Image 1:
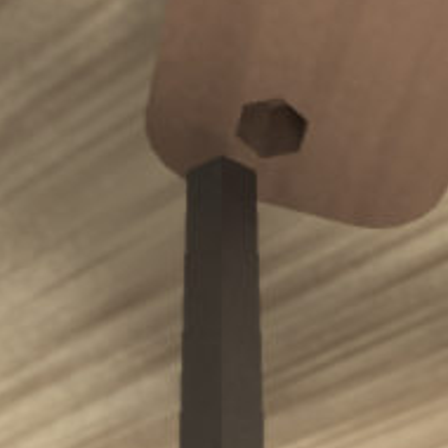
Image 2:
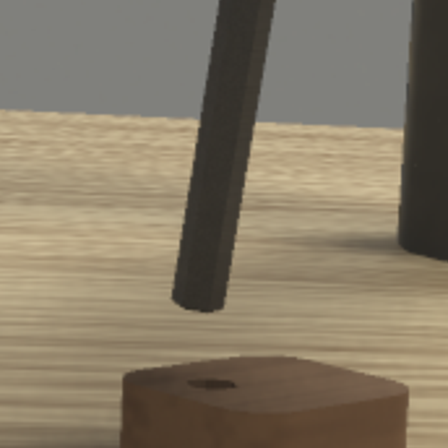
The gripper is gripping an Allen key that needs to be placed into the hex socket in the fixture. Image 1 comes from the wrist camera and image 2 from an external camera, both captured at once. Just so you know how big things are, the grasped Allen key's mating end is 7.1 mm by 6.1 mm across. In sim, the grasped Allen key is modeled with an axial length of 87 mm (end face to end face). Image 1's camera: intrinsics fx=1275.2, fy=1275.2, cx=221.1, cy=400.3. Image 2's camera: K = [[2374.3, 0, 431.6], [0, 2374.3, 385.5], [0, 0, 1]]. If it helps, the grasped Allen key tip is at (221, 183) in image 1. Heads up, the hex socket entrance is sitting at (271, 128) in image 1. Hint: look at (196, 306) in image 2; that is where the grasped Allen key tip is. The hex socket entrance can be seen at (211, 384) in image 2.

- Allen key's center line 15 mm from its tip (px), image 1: (221, 298)
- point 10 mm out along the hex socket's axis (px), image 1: (259, 195)
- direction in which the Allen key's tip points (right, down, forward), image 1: [0.00, -0.74, 0.67]
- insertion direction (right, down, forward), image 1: [0.14, -0.74, 0.66]
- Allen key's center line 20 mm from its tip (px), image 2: (221, 158)
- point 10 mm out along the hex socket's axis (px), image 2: (215, 309)
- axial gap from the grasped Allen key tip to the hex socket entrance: 10 mm
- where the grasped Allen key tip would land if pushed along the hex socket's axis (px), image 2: (193, 379)
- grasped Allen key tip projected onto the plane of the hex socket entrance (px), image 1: (235, 119)
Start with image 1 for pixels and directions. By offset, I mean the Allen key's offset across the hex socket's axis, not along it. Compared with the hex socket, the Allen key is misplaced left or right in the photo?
Left
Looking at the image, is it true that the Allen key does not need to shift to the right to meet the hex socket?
No
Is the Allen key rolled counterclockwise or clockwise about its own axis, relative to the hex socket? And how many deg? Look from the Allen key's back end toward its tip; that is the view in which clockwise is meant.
12° counterclockwise
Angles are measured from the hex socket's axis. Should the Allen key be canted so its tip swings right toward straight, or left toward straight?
Right
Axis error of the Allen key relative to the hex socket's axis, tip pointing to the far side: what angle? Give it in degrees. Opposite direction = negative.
+1
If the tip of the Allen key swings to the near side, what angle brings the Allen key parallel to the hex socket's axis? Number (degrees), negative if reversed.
+1
